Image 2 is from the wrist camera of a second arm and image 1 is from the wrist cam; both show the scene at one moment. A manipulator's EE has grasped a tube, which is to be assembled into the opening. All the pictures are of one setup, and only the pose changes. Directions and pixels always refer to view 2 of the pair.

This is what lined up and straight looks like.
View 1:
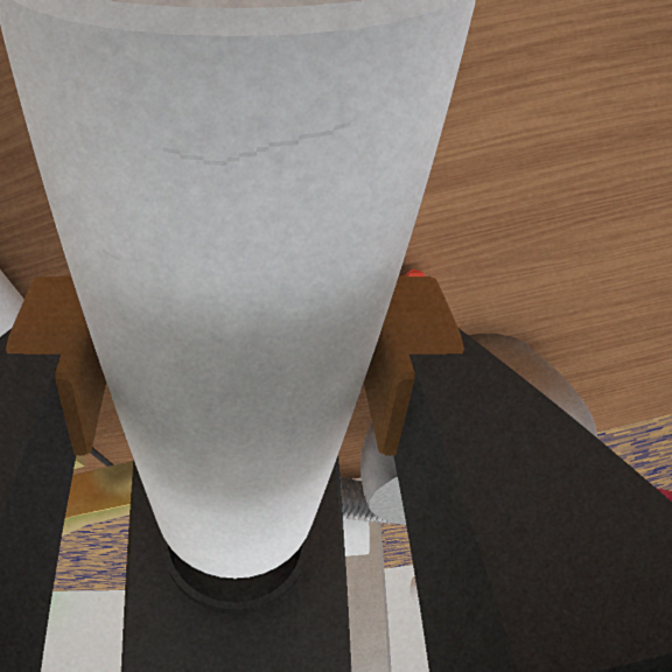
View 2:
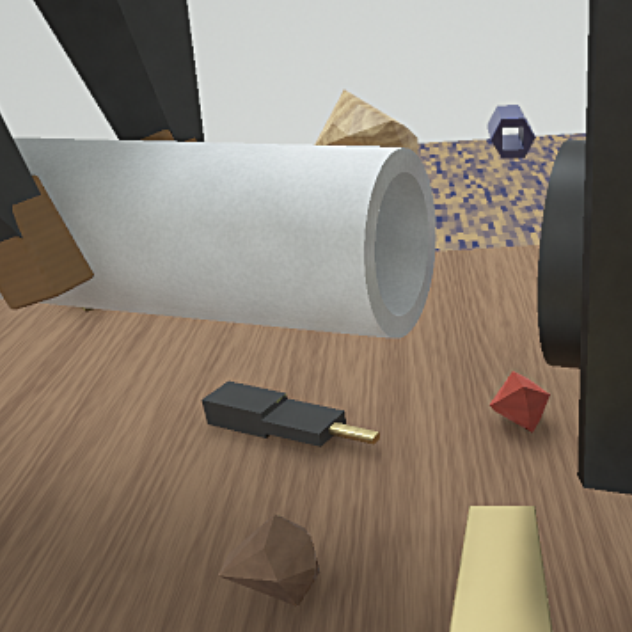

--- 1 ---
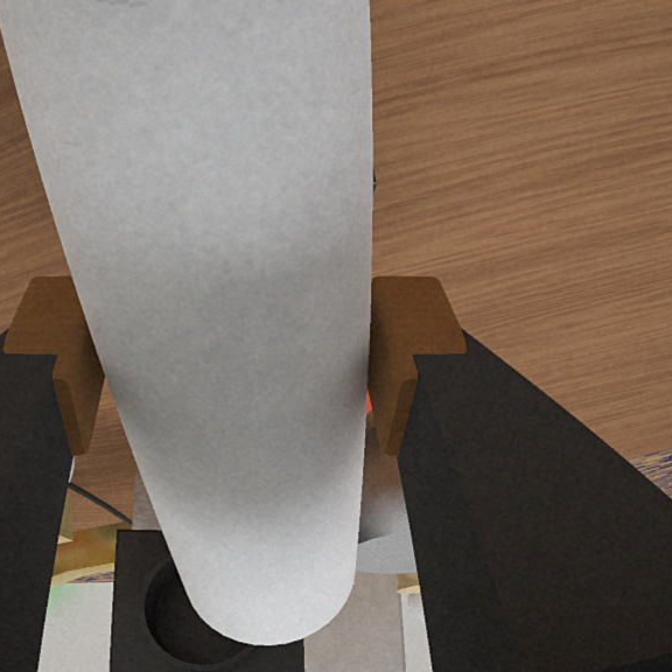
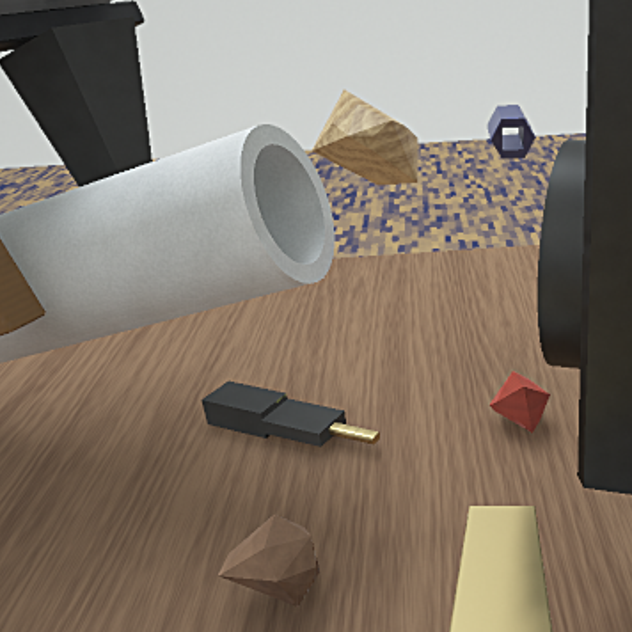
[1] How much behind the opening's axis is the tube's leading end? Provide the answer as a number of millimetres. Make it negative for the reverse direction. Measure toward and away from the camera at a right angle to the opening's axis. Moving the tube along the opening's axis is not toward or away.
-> 17.0
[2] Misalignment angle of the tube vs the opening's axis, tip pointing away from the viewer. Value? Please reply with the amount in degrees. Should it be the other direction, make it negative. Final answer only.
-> -1
